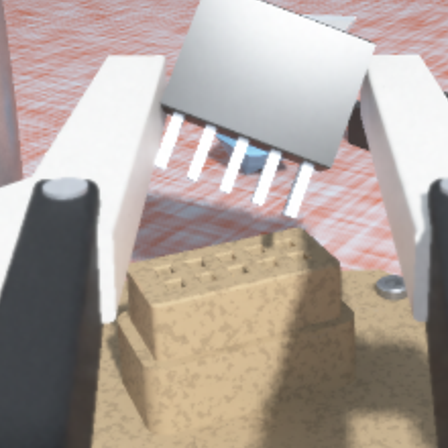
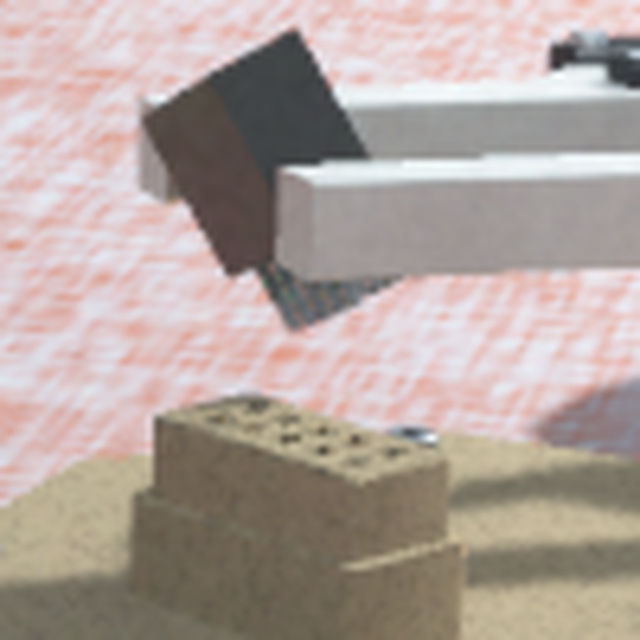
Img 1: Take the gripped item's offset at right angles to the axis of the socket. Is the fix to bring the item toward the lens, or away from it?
Away from the lens, 4.2 mm.
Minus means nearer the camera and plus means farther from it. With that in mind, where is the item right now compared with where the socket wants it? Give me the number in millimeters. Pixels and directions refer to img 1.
-4.2 mm
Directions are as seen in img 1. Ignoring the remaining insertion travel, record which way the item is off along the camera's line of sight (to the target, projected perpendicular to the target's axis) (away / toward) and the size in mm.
Toward, 4.2 mm
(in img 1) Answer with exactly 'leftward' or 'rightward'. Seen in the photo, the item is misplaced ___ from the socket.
leftward
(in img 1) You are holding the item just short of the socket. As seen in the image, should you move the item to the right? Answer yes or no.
Yes
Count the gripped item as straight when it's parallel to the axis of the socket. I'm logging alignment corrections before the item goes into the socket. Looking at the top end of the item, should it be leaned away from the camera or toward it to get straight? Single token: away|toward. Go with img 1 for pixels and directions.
toward
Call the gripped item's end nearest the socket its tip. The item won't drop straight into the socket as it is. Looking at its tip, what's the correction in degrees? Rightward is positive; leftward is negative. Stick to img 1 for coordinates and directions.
+24°
